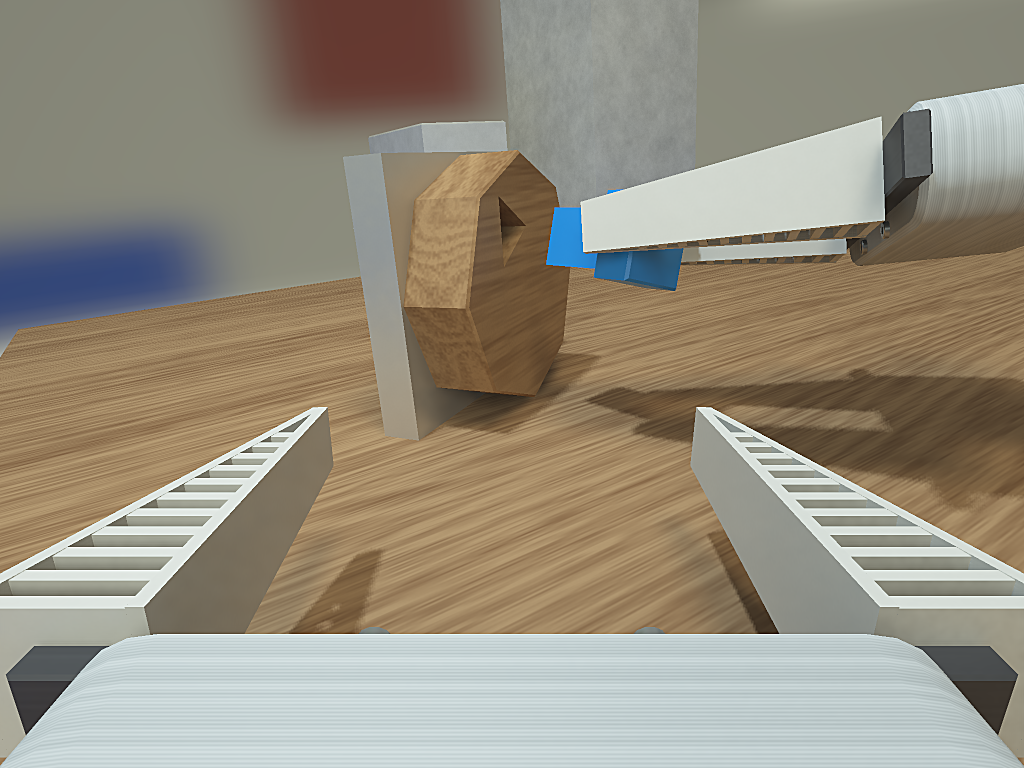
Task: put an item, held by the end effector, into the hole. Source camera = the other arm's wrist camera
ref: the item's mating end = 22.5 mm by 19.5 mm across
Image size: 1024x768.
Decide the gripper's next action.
Tilt the item's rear end 2 degrees toward the top of the picture and 24 degrees further from the camera, pivoting on its leading end. Twist it 17 degrees anticlockwise, as seen from its rear end. Move the item 4.2 mm toward the top of the picture and 7.6 mm nearer to the camera. Then slide it straight in.
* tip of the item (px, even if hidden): [559, 239]
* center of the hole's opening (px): [510, 230]
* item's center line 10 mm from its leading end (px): [577, 239]
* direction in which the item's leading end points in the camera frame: [-0.65, -0.20, 0.73]
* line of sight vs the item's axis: 45 degrees
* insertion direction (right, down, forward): [-0.90, -0.08, 0.43]
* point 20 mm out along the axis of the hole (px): [555, 228]
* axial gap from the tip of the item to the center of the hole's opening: 18.6 mm
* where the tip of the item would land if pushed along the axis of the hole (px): [518, 240]
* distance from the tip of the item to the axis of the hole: 8.7 mm
